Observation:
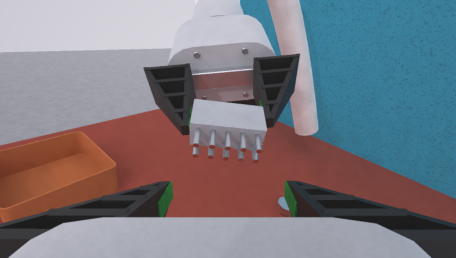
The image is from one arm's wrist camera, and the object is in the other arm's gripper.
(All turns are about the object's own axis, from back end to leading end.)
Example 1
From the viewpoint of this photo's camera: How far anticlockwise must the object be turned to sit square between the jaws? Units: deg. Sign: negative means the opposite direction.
+12
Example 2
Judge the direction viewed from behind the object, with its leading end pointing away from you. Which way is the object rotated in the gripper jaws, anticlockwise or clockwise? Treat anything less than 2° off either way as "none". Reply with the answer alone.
anticlockwise
